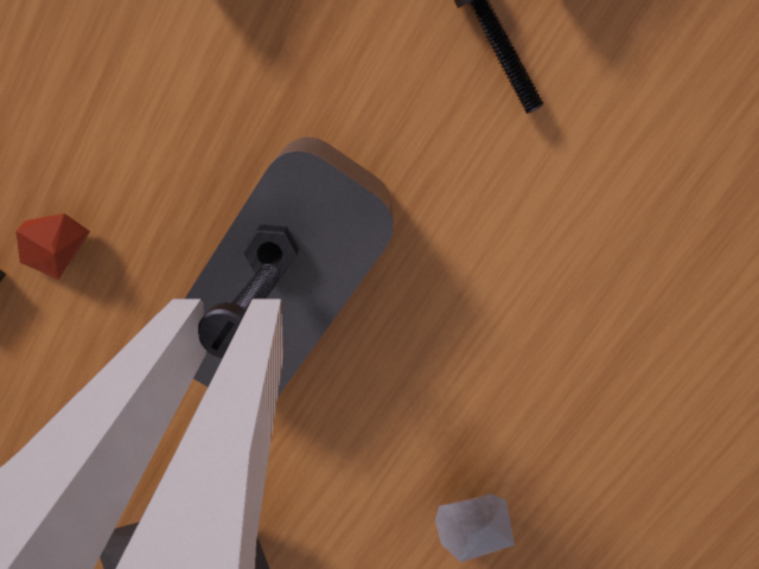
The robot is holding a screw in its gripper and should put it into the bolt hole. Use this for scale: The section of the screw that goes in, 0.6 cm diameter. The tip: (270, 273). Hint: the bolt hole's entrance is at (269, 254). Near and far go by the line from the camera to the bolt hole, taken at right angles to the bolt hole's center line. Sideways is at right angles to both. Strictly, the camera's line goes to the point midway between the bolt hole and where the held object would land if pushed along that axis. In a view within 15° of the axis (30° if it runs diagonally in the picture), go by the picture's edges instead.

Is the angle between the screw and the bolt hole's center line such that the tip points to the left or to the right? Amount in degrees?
right, 5 deg
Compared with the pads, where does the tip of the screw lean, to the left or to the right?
right
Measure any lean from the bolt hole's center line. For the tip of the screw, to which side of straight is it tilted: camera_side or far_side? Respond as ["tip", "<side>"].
["tip", "camera_side"]
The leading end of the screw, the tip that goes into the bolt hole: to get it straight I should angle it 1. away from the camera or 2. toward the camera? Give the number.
1
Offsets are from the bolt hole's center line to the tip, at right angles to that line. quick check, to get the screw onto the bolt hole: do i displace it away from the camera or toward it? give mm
toward the camera, 4 mm
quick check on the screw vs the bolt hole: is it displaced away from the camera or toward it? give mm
away from the camera, 4 mm
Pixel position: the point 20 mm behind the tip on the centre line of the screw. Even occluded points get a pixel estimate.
(248, 301)
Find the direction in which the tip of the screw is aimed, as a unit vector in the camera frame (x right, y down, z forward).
[0.11, -0.34, 0.93]
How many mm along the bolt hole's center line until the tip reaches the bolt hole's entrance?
4 mm
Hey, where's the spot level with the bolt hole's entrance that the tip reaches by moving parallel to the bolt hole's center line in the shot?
(272, 269)
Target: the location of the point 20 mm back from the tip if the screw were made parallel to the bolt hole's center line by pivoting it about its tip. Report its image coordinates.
(257, 301)
